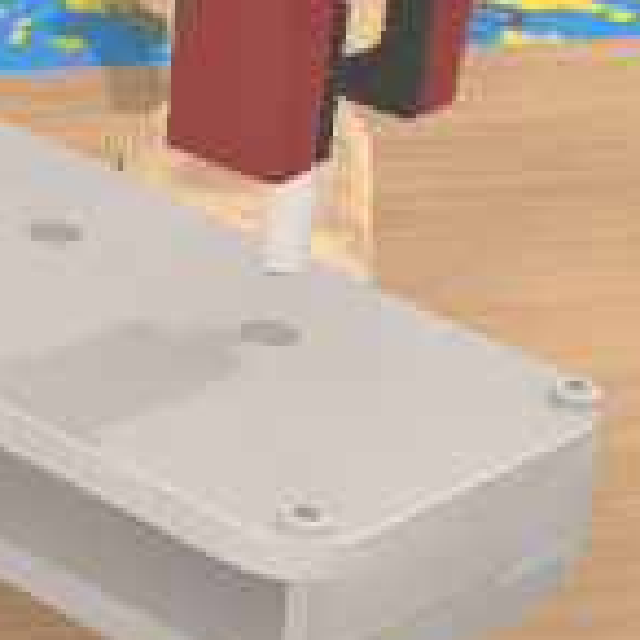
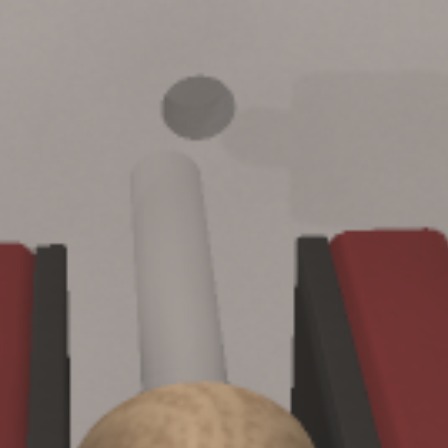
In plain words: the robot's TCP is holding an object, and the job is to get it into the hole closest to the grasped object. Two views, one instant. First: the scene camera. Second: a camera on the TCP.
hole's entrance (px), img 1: x=269, y=332
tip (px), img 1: x=279, y=268
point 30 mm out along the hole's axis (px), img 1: x=298, y=109
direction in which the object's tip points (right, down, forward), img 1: [-0.09, 0.90, 0.44]
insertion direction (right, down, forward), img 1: [-0.09, 0.90, 0.44]
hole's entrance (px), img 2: x=198, y=108
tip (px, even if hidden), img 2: x=164, y=173
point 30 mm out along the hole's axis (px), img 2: x=233, y=352
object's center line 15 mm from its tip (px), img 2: x=176, y=295
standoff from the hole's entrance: 7 mm
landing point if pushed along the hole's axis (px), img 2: x=160, y=126
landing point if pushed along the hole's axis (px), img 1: x=273, y=318
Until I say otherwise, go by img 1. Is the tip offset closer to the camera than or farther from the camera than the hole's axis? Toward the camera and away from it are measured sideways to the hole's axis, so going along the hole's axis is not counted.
farther
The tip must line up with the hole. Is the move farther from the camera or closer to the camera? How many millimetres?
4 mm closer
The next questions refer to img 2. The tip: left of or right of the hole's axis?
left
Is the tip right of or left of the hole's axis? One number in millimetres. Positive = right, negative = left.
-4
